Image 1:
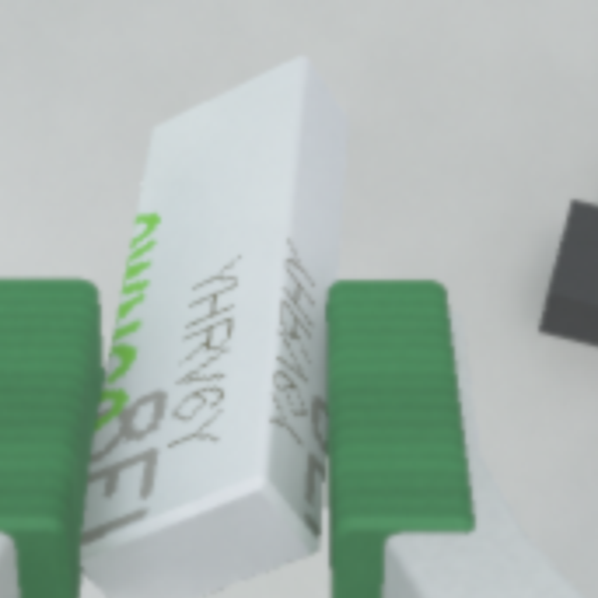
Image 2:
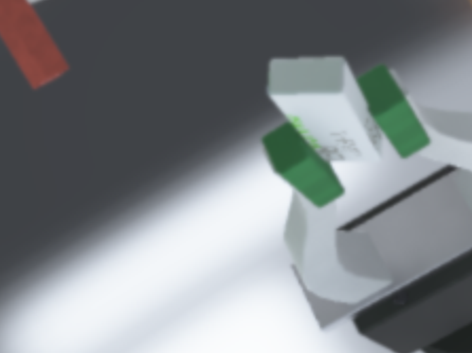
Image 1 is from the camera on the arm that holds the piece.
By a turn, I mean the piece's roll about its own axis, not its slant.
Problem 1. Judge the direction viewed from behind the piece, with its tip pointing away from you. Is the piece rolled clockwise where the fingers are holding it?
No
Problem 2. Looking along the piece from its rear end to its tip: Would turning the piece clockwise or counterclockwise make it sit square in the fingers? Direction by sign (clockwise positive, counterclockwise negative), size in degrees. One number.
31.2
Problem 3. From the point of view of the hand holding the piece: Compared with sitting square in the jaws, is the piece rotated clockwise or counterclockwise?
Counterclockwise
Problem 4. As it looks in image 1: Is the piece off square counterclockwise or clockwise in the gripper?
Counterclockwise
